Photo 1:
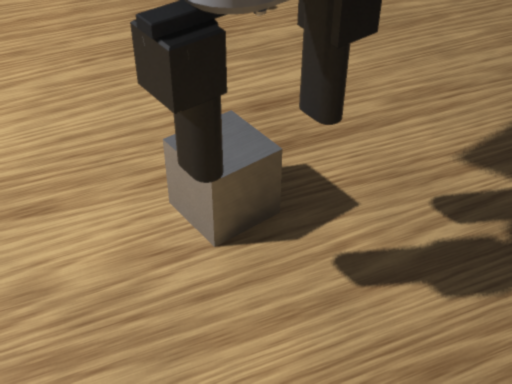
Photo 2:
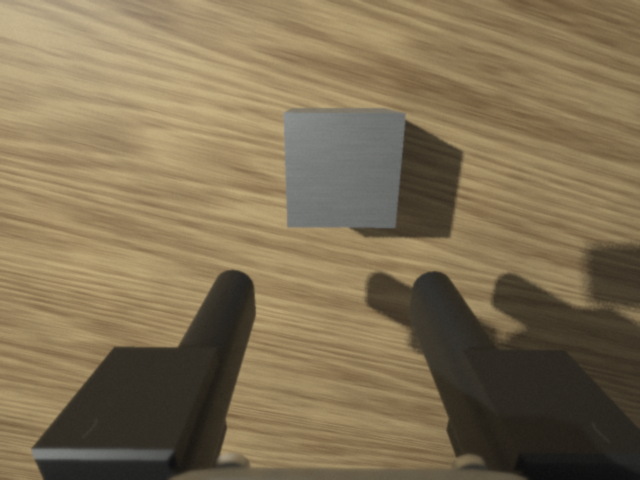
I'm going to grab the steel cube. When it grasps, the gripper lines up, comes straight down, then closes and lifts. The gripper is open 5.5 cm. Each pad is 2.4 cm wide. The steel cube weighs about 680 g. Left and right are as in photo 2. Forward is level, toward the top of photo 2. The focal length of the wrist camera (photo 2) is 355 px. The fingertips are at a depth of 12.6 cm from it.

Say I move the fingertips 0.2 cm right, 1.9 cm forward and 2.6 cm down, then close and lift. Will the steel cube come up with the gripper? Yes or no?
No

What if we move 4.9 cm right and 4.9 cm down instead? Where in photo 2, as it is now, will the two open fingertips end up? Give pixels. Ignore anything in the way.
[374, 244] and [488, 245]

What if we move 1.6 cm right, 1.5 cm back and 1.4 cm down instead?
[304, 314] and [439, 315]

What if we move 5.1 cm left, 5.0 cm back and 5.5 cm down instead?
[185, 324] and [285, 325]

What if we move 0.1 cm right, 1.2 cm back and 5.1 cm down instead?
[275, 265] and [385, 266]
